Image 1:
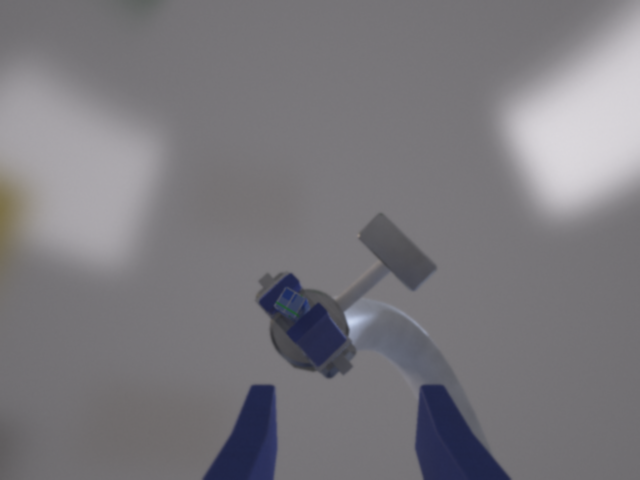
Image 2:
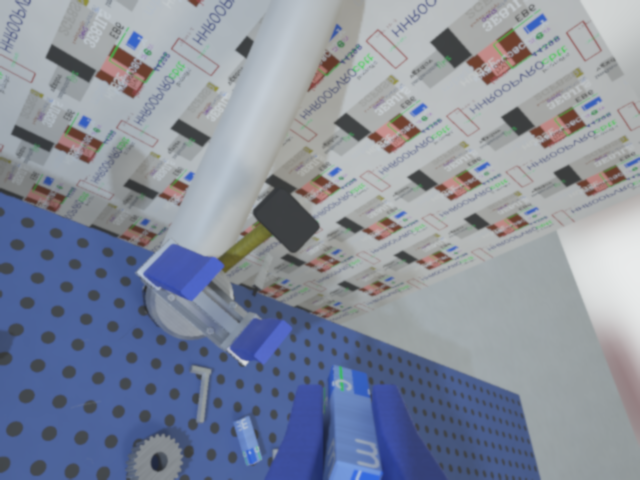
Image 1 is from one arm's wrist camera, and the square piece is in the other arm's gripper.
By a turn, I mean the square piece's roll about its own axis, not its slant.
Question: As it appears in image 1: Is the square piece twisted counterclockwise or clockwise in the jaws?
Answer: Counterclockwise

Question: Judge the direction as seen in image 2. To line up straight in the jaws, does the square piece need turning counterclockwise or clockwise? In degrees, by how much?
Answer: Counterclockwise, 17 deg

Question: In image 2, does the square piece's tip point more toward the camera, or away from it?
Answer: Away

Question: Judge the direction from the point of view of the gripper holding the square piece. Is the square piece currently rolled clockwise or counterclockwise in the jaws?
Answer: Clockwise

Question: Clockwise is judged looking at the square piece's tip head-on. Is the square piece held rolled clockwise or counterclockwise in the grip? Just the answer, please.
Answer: Counterclockwise
